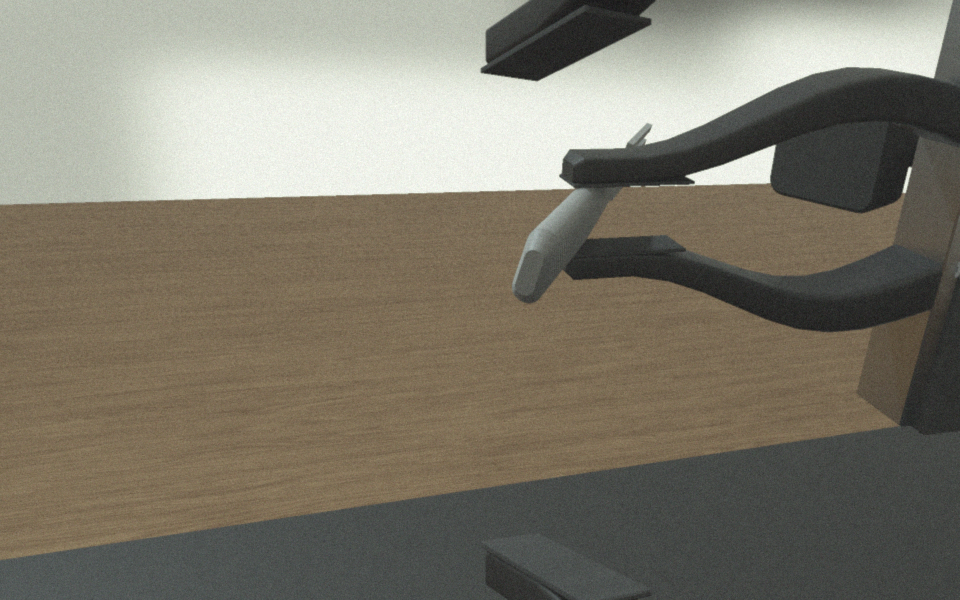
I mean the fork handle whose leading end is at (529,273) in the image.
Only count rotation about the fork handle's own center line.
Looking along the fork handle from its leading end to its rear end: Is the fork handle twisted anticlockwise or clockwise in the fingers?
clockwise
